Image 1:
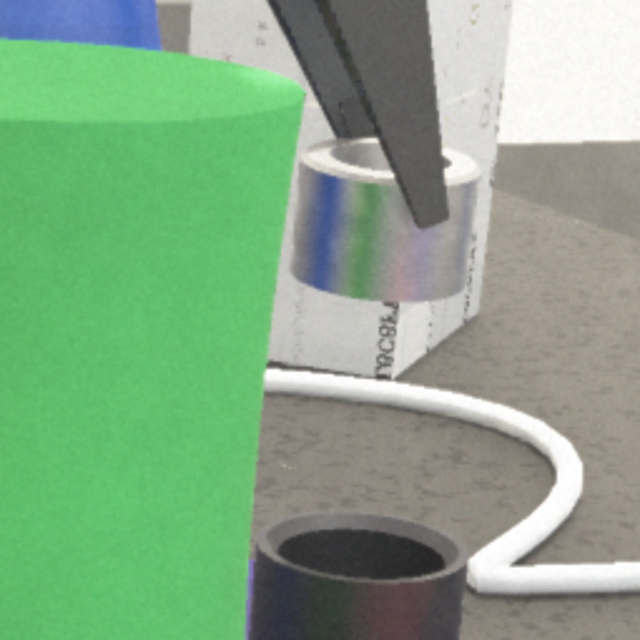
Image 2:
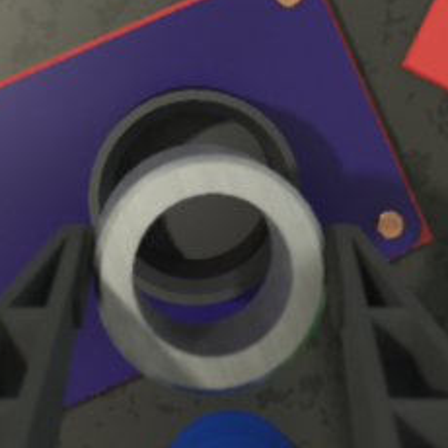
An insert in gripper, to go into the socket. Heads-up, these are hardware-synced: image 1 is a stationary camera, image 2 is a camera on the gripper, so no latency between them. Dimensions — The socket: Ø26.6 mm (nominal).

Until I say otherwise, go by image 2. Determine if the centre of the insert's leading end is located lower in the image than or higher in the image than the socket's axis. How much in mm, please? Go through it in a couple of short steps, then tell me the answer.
Leading end at (200, 250), socket at (195, 196)
Gap along the axis ≈ 42.5 mm
Pushed straight in, it lands at (195, 207)
Its miss has a component of 10.4 px toward the bottom of the picture
Scale that way ≈ 6.39 px/mm
Offset = 10.4 / 6.39 = 1.6 mm
Final answer: Lower, 1.6 mm
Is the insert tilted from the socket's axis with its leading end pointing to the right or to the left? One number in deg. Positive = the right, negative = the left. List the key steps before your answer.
Leading end at (200, 250)
10 mm back along its center line: (207, 263)
If it were straight, that would be at (202, 263)
The difference has a component of 5.1 px to the right
At about 8.58 px/mm, that's 5.1 / 8.58 = 0.6 mm
Its back end leans asin(0.6 / 10) = 3° that way, so its leading end points to the left
Final answer: -3
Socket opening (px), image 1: (362, 545)
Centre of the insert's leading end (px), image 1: (377, 276)
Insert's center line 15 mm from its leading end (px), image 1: (388, 174)
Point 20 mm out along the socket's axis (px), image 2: (197, 213)
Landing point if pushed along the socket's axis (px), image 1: (352, 545)
